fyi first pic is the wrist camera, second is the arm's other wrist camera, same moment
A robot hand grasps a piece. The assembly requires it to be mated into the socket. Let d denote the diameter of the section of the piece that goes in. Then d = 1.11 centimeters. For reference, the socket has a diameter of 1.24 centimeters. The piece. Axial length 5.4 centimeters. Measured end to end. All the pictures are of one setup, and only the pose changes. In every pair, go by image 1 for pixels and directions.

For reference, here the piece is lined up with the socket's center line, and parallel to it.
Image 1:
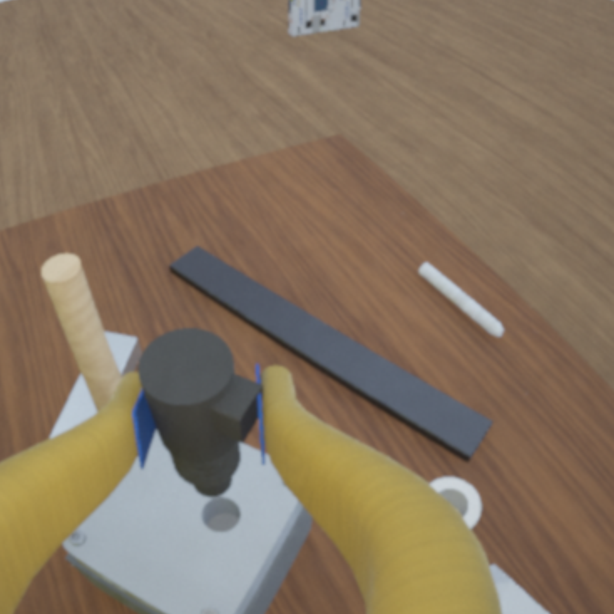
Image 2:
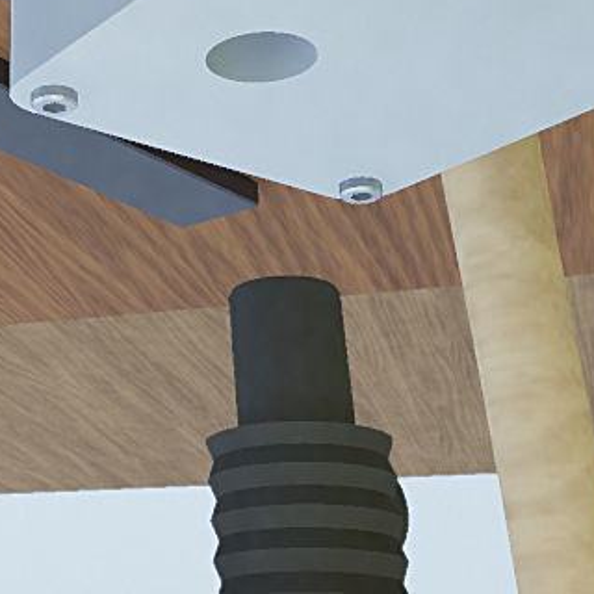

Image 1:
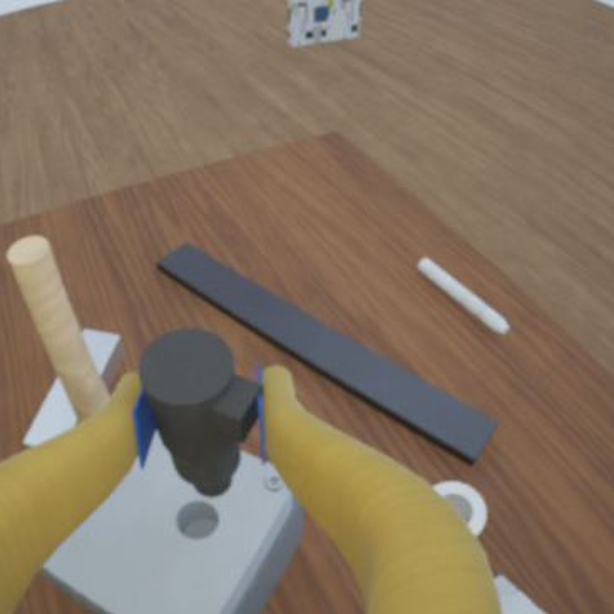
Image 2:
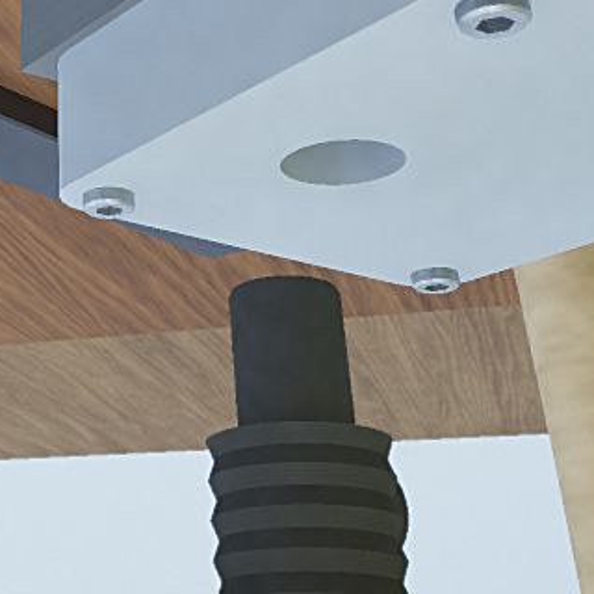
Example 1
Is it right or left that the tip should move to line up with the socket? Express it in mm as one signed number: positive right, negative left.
-7.3
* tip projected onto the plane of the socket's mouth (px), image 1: (216, 496)

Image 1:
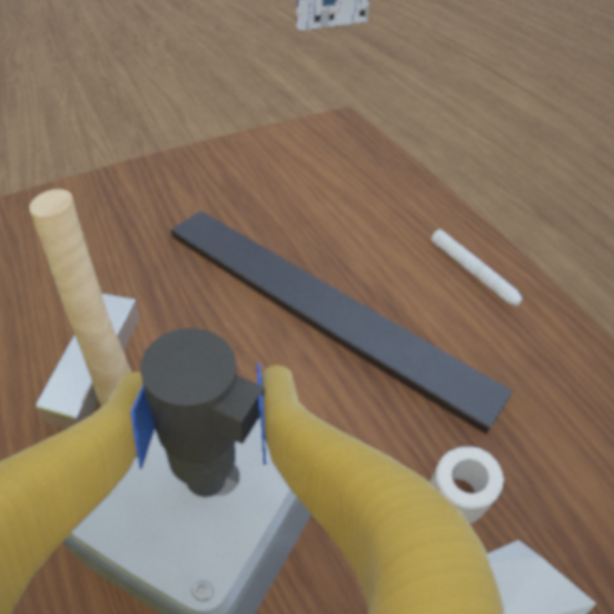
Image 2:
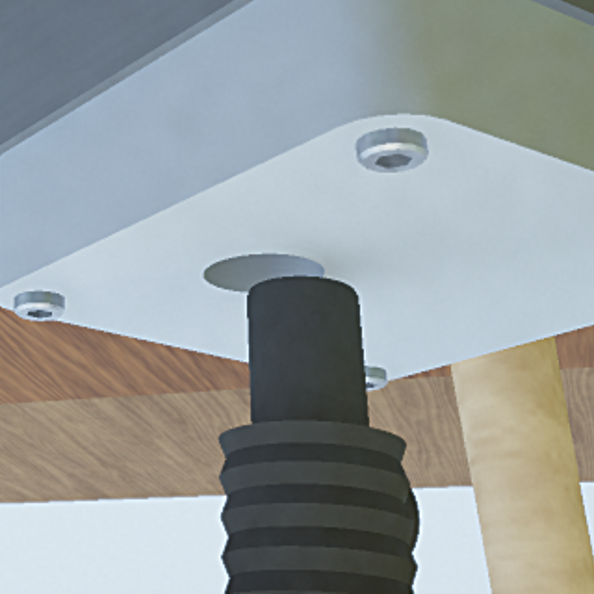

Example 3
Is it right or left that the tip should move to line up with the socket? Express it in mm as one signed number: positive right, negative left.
3.7
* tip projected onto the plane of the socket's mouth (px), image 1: (206, 484)
